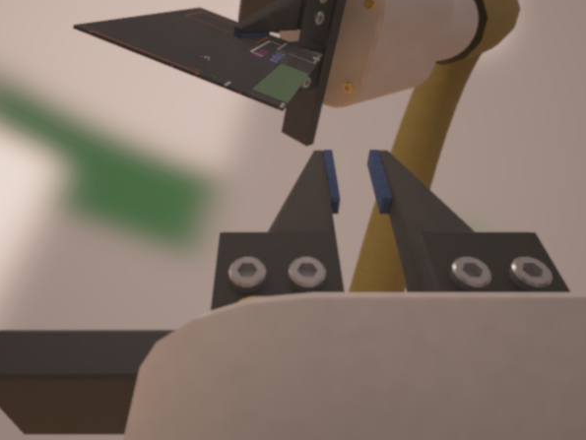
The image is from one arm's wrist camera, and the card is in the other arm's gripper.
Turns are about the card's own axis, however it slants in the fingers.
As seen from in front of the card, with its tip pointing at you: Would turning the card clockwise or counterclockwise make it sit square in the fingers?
Counterclockwise
